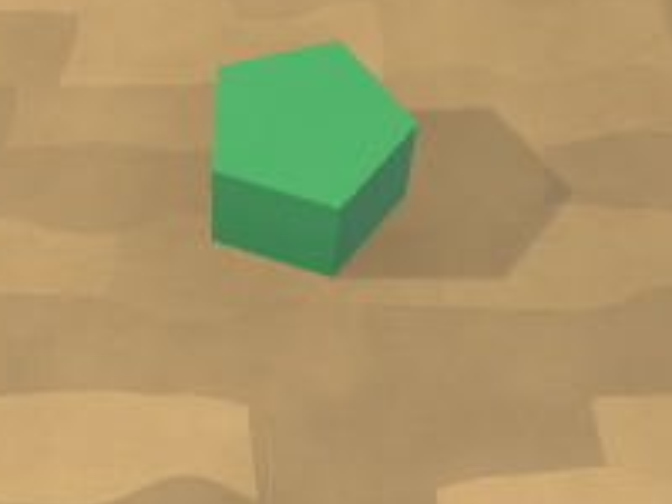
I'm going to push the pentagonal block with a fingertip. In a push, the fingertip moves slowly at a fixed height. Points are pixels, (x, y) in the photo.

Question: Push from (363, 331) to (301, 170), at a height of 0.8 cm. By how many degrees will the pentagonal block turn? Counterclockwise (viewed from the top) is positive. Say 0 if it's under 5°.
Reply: 0
